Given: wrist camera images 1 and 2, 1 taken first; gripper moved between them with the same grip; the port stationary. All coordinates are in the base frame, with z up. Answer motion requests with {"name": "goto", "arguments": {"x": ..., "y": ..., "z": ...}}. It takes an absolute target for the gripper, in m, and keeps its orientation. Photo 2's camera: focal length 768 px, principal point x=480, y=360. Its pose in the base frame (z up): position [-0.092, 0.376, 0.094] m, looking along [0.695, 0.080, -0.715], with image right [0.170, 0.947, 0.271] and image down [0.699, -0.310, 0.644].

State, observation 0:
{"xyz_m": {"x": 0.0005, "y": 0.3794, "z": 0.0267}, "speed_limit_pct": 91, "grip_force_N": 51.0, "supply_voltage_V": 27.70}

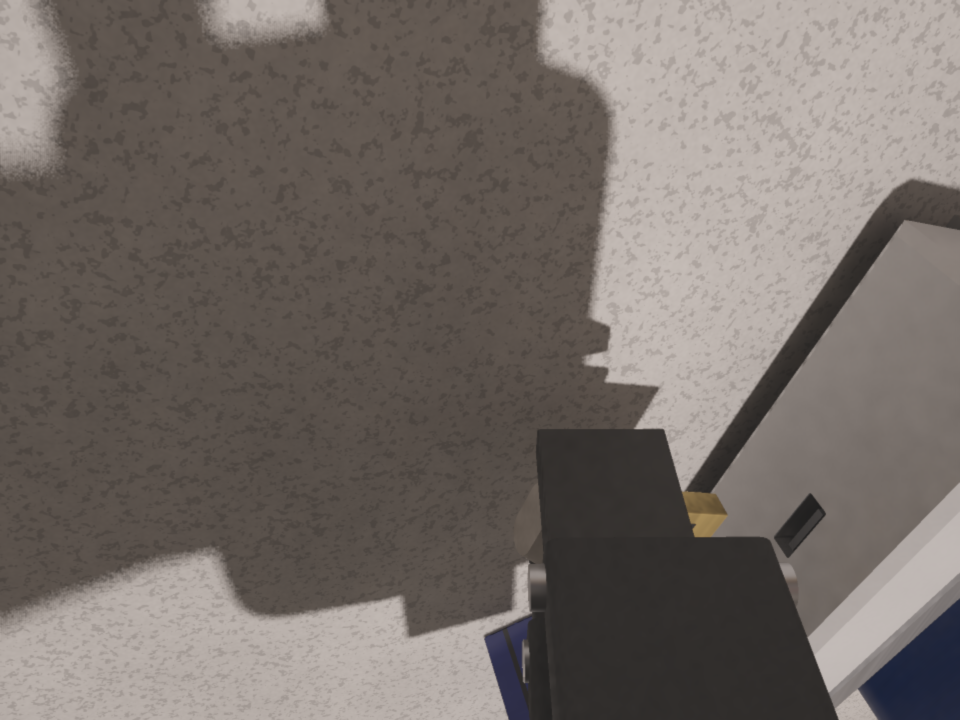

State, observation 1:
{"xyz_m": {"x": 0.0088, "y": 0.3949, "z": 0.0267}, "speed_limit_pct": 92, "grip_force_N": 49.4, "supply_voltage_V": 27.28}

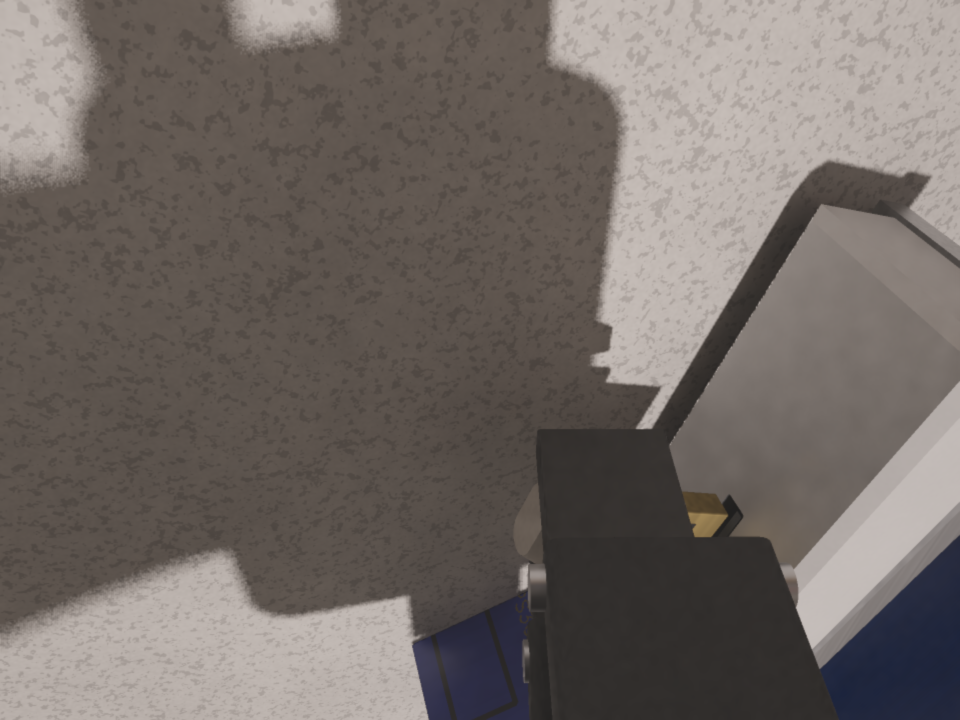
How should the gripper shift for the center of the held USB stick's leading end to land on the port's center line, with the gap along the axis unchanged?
{"name": "goto", "arguments": {"x": 0.0095, "y": 0.3945, "z": 0.0263}}
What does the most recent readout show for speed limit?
92%
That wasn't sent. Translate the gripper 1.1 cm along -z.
{"name": "goto", "arguments": {"x": 0.0088, "y": 0.3949, "z": 0.0157}}
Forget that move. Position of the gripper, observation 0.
{"x": 0.0005, "y": 0.3794, "z": 0.0267}
